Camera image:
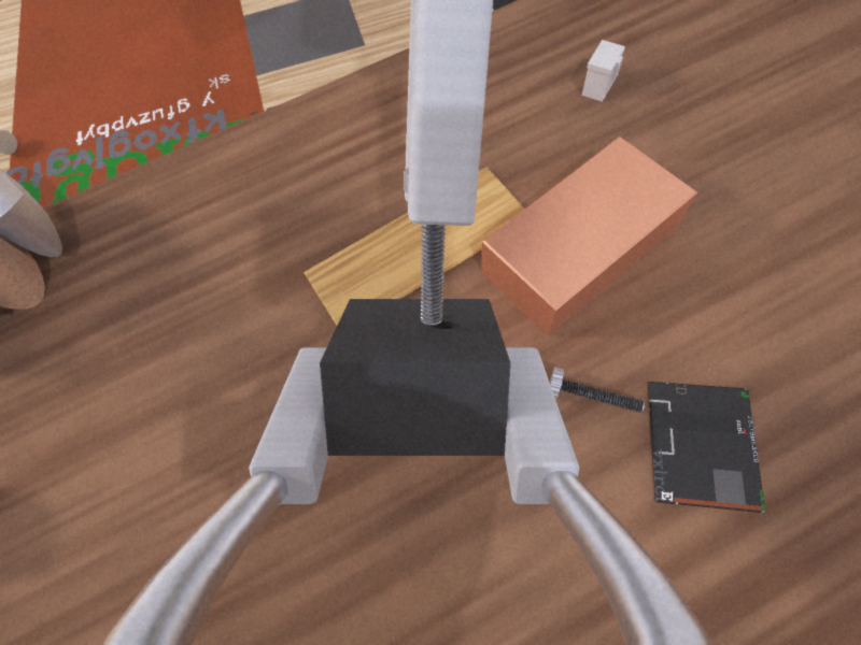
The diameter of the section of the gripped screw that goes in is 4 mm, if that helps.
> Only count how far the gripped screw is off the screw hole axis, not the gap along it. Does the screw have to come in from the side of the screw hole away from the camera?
No
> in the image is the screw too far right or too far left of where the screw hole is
too far left
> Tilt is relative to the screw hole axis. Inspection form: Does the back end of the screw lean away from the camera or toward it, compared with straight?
The back end leans 10° toward the camera.
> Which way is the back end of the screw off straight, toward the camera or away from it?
Toward the camera, by 10°.
